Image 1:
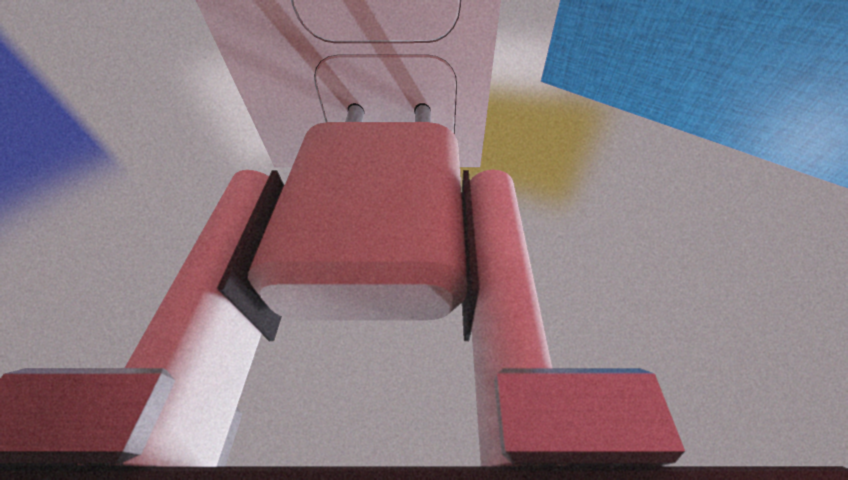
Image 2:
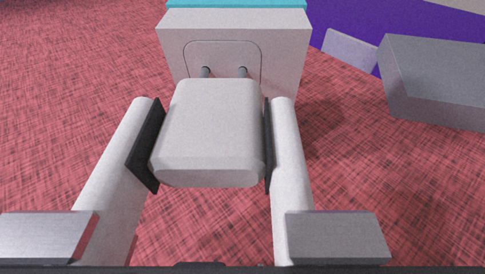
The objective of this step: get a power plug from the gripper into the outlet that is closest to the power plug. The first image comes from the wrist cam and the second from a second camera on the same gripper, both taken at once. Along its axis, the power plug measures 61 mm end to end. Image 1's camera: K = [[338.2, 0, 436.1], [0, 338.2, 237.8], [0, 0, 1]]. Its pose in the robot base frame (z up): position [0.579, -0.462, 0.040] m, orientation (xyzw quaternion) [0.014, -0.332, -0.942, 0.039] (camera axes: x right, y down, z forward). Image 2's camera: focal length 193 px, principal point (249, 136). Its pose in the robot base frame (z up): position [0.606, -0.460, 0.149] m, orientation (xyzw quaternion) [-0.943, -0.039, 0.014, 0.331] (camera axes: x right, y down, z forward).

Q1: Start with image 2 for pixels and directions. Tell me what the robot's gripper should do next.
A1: It's lined up and straight, so push it straight in.
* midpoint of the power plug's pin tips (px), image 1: (389, 111)
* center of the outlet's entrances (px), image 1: (389, 110)
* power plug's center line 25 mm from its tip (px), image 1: (380, 168)
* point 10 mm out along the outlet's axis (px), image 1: (386, 131)
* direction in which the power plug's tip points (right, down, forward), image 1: [0.00, -0.78, 0.63]
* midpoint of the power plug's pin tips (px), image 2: (223, 70)
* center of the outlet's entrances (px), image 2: (224, 70)
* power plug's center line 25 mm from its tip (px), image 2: (218, 103)
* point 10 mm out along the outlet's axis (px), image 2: (222, 82)
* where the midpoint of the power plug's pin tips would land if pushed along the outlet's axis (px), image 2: (223, 70)
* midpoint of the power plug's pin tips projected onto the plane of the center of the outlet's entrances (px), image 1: (389, 111)
